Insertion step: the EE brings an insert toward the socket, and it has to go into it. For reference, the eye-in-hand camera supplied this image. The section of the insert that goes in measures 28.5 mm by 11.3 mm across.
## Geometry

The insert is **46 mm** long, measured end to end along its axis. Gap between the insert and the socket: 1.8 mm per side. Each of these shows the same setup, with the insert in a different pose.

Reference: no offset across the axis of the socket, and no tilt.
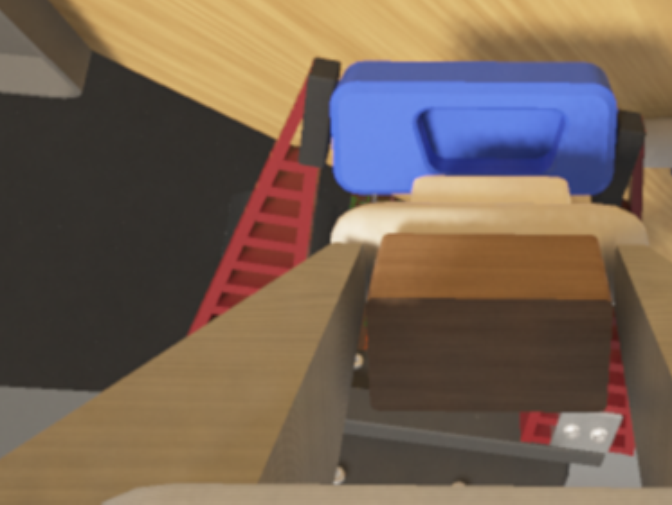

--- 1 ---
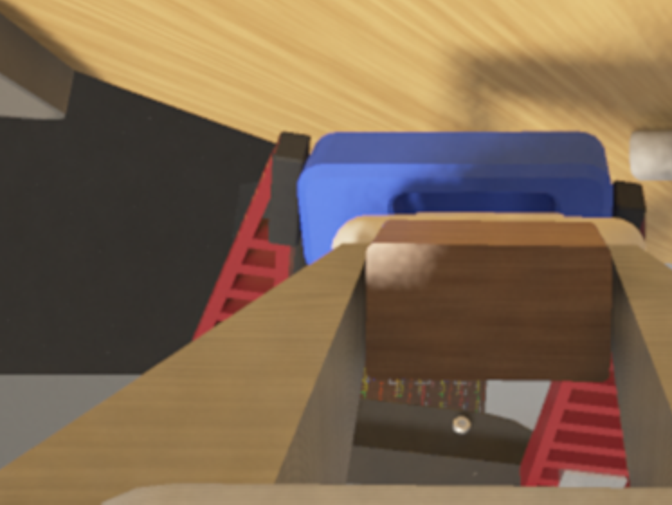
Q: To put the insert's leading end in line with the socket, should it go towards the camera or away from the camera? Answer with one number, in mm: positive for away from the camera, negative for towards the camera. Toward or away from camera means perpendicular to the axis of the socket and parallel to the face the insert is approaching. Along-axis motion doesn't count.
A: +2
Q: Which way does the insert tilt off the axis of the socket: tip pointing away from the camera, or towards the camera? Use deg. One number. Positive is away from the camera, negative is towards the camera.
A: +21
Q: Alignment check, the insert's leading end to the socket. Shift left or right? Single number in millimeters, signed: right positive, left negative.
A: -3
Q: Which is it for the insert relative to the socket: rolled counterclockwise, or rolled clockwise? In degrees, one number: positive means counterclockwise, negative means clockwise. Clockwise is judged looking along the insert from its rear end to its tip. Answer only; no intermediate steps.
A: -1
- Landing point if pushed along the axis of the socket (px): (490, 221)
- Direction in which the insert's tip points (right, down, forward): [0.00, -0.03, 1.00]

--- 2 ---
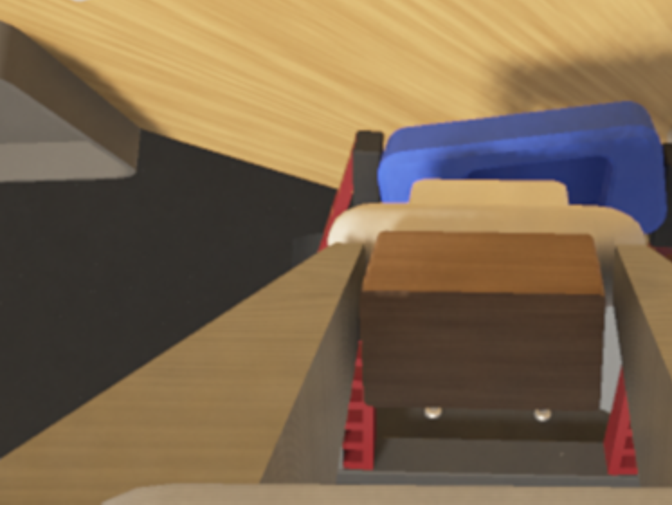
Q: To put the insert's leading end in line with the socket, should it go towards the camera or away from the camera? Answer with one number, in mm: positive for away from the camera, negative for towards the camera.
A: +11
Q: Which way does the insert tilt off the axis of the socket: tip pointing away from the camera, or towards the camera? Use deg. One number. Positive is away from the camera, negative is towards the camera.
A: +2
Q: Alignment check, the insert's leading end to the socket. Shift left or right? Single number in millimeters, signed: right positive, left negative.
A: +11
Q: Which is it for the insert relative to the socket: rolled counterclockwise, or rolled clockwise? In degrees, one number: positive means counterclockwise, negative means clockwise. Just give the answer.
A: -8
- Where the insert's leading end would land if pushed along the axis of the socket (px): (489, 153)
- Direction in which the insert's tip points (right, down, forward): [0.02, -0.30, 0.95]

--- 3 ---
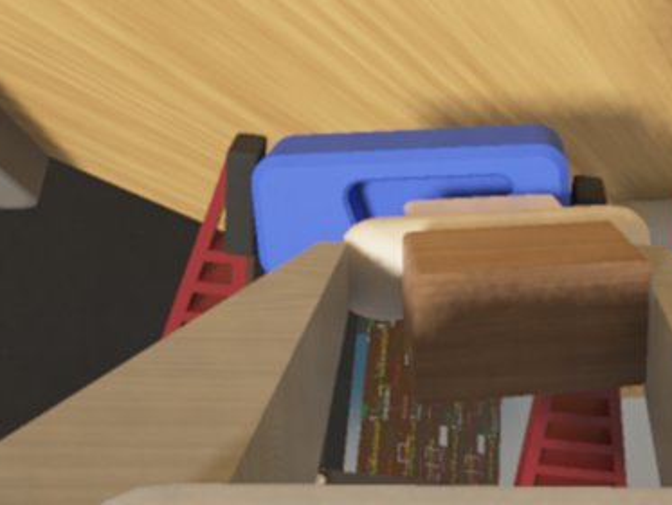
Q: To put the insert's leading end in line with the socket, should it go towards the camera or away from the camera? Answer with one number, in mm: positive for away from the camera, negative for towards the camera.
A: +2
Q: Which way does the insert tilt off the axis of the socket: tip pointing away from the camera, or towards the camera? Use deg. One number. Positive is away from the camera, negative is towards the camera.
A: +5
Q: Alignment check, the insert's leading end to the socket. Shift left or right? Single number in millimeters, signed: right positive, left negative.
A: -9
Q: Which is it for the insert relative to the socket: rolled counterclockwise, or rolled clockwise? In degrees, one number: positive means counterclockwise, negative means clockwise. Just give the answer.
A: -3
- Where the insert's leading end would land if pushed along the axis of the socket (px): (480, 215)
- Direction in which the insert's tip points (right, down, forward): [-0.18, -0.16, 0.97]
